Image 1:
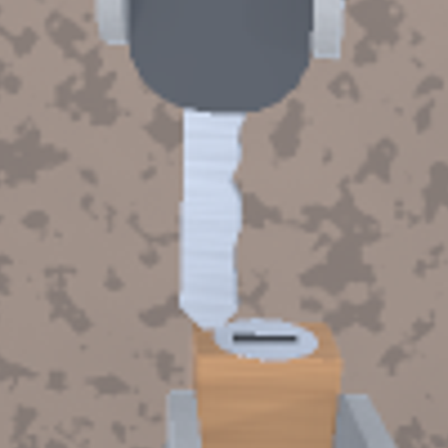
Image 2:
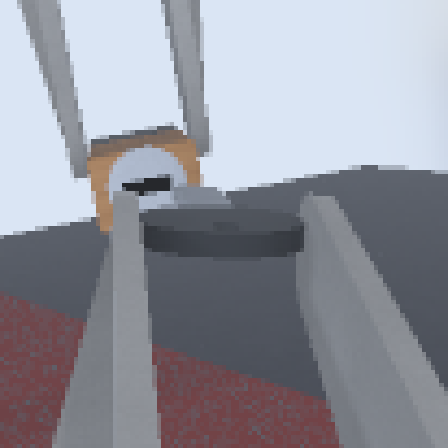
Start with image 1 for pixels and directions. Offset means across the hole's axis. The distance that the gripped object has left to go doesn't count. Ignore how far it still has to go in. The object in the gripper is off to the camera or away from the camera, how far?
Away from the camera, 2 mm.
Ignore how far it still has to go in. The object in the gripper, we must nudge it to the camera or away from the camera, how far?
To the camera, 2 mm.
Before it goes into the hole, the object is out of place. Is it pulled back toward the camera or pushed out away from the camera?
Pushed out
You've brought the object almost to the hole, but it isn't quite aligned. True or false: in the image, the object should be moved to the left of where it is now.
False
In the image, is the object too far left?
Yes
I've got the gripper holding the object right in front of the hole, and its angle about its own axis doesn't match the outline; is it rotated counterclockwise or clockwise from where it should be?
It's rotated 12° clockwise from where it should be.
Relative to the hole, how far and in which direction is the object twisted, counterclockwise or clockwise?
It's twisted 12° clockwise.
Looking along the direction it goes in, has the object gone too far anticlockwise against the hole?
No
